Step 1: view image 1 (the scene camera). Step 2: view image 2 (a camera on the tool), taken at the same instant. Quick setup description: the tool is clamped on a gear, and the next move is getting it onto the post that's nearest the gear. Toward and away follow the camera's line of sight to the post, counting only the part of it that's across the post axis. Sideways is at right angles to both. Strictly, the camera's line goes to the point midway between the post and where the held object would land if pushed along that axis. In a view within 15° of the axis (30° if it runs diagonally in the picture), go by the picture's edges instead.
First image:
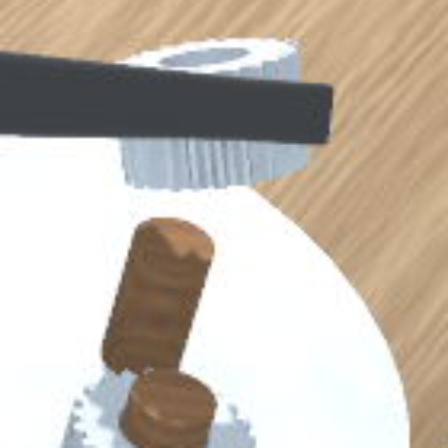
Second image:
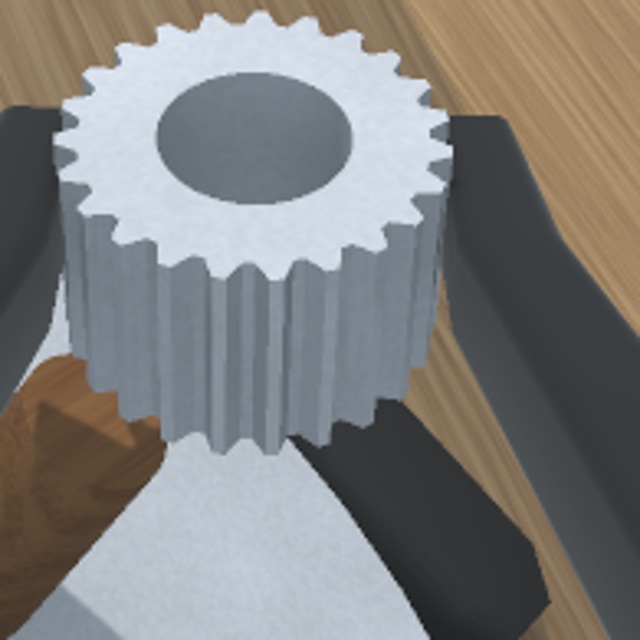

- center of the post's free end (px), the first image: (174, 241)
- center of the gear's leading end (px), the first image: (216, 169)
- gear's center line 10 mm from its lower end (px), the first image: (209, 108)
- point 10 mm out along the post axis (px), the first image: (188, 192)
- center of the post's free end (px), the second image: (96, 419)
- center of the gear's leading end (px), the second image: (251, 311)
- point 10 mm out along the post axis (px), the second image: (155, 348)
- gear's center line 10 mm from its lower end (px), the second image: (253, 218)
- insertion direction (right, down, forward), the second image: [-0.54, 0.64, 0.55]
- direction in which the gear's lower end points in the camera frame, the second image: [-0.06, 0.74, 0.67]
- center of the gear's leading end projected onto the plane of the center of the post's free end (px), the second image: (142, 439)
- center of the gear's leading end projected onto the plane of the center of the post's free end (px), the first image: (189, 257)
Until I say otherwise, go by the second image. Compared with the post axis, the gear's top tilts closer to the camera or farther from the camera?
closer
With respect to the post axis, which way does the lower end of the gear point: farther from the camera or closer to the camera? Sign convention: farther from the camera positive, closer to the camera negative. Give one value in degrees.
14
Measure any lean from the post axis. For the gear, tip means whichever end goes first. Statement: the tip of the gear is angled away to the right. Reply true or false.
true
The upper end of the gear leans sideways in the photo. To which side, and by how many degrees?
Left, 26°
